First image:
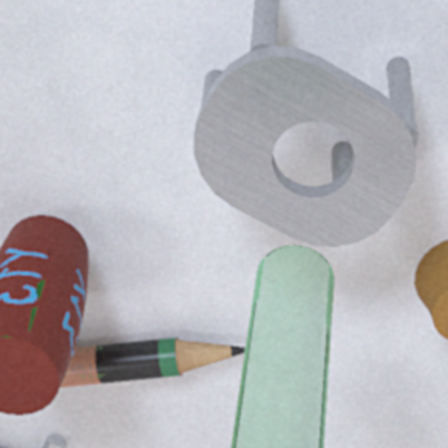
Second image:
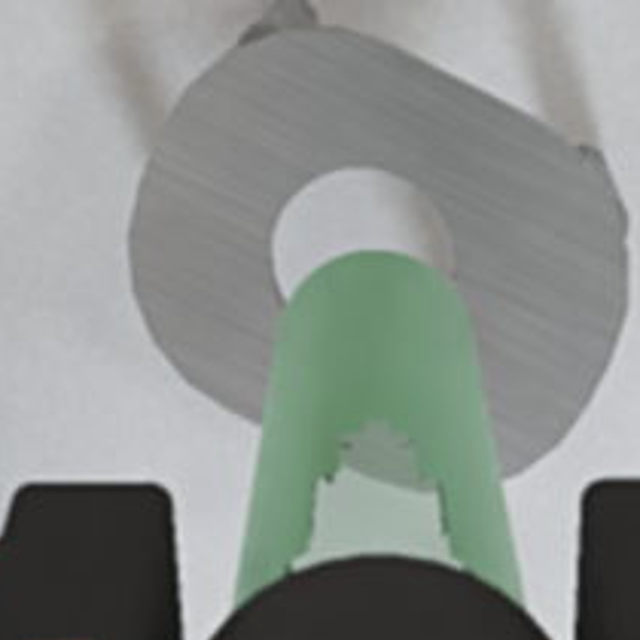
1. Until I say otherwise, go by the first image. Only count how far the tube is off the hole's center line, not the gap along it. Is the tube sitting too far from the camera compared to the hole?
Yes
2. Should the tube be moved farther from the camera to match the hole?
No
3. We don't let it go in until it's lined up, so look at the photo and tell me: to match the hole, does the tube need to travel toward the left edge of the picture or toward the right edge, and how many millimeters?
Toward the right edge, 3 mm
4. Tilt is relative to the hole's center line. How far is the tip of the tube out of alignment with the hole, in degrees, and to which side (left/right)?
2 degrees, right
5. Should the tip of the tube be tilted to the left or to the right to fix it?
The tip should be tilted to the left.
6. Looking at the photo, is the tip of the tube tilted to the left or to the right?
To the right.
